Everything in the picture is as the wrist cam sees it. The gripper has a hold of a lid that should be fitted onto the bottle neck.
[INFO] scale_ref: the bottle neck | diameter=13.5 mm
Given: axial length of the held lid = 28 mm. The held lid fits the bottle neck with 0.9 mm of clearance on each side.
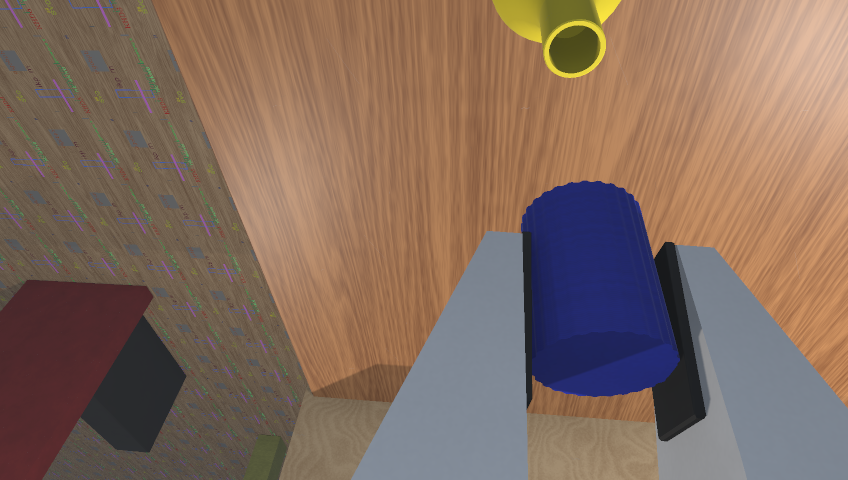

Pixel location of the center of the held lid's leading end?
(579, 222)
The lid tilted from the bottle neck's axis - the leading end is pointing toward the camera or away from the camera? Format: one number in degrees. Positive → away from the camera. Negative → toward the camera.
-6
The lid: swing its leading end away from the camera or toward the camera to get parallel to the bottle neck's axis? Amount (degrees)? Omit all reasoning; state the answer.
6° away
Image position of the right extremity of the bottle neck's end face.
(606, 41)
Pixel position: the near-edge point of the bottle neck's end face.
(569, 20)
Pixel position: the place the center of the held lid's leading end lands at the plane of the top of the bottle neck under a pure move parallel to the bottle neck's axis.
(561, 100)
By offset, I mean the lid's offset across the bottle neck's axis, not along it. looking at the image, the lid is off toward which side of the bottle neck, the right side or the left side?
the left side
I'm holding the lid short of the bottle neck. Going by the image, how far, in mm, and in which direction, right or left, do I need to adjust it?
4.6 mm, right
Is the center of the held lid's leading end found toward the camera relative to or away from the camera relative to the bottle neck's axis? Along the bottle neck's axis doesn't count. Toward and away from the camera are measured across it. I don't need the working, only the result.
away
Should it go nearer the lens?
Yes
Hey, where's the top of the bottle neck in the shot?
(574, 50)
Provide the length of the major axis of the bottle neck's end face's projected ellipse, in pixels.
66
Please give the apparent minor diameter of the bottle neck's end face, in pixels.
55
